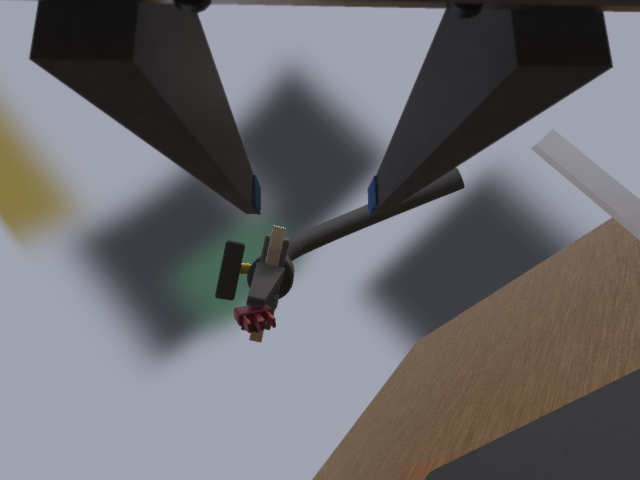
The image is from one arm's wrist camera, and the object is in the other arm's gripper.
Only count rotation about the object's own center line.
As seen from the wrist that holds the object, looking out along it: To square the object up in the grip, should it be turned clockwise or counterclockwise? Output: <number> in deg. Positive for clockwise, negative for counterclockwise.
-16.2
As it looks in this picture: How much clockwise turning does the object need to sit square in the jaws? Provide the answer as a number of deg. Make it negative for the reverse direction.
16.2
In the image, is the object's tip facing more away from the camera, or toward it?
Toward
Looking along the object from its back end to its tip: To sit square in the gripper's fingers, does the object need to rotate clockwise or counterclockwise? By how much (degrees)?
16.2° counterclockwise
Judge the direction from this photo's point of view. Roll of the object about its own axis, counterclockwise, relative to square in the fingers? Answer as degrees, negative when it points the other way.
16.2
